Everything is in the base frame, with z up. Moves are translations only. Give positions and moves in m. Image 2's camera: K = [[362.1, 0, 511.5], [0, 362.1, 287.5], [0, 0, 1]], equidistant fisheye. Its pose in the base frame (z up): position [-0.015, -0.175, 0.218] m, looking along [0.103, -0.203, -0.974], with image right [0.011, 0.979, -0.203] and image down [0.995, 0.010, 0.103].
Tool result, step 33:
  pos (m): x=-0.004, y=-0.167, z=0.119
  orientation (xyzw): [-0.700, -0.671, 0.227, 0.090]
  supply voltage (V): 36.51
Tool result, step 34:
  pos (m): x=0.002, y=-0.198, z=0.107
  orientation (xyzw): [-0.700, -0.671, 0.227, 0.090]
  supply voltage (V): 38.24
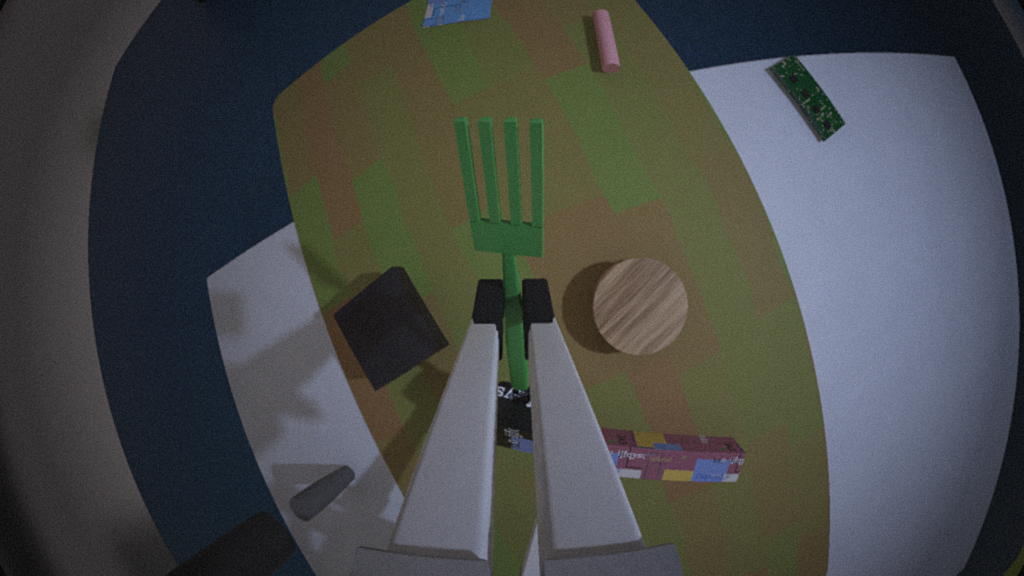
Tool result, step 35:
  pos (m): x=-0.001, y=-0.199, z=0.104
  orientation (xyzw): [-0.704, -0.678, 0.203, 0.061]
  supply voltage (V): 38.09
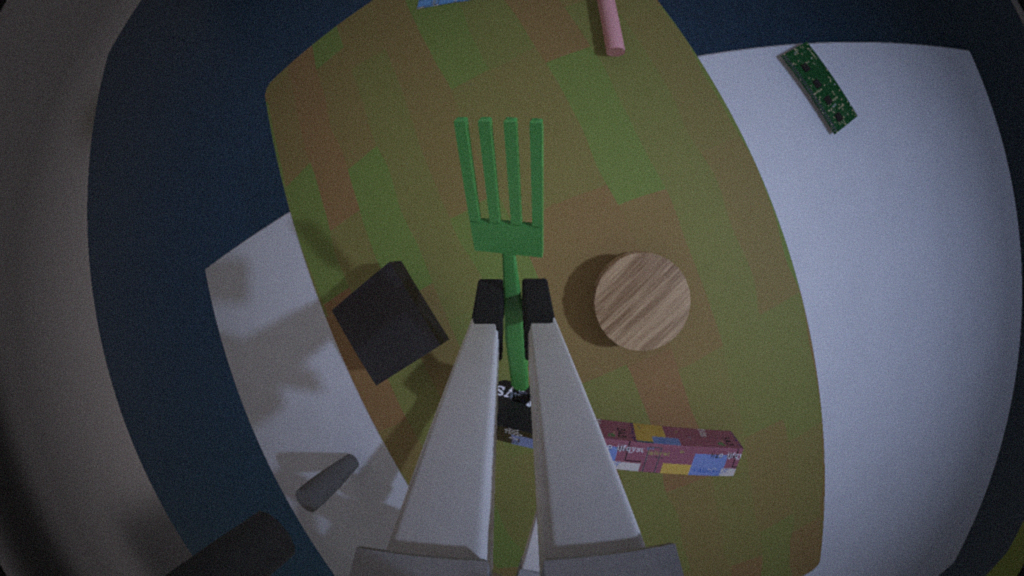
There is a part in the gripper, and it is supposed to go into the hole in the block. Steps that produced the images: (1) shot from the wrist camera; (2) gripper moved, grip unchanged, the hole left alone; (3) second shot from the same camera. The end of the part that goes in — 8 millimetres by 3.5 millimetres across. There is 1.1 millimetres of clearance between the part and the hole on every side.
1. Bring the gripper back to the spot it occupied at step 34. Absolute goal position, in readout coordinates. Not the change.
x=0.002, y=-0.198, z=0.107
